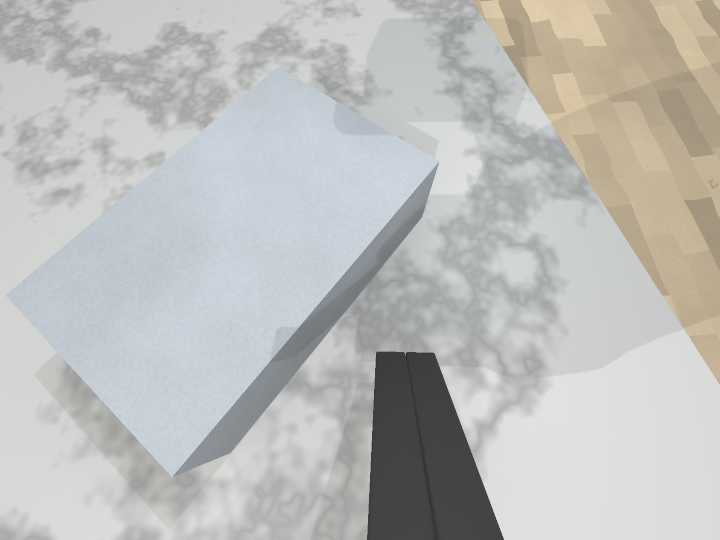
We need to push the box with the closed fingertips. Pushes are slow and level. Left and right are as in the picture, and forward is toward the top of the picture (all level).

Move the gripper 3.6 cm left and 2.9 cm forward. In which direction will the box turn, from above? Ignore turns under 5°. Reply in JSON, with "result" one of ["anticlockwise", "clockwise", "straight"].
{"result": "straight"}
